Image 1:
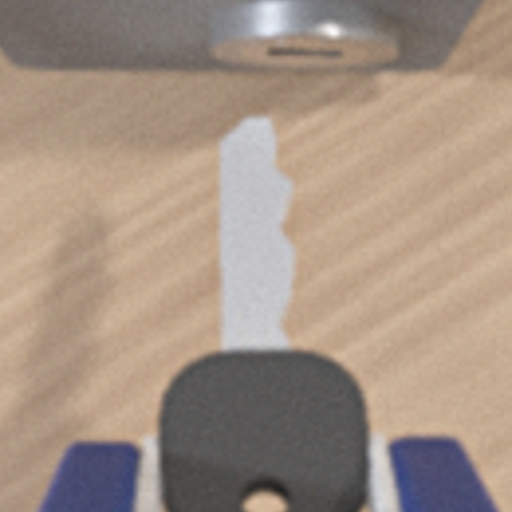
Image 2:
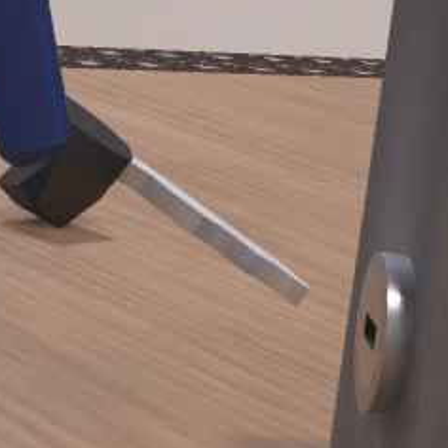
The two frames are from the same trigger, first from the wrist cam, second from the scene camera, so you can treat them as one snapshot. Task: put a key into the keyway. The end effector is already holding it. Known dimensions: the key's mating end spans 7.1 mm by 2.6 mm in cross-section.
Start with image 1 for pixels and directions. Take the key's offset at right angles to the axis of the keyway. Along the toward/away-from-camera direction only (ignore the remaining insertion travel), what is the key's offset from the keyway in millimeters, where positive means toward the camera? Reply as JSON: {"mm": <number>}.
{"mm": 2.4}
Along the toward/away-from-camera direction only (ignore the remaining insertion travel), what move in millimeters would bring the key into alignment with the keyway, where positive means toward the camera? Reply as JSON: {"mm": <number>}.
{"mm": -2.4}
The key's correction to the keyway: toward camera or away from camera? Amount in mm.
Away from camera, 2.4 mm.
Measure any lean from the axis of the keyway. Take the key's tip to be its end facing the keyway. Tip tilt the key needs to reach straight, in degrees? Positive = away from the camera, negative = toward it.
-30°
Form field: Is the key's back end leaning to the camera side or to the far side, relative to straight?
The back end leans 30° to the camera side.
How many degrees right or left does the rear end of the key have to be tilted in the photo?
2° left.
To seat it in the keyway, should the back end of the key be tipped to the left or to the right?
left
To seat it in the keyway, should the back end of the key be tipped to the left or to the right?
left
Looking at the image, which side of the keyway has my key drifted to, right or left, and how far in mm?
Left, 4.5 mm
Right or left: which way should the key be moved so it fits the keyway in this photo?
right
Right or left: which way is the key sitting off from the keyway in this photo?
left
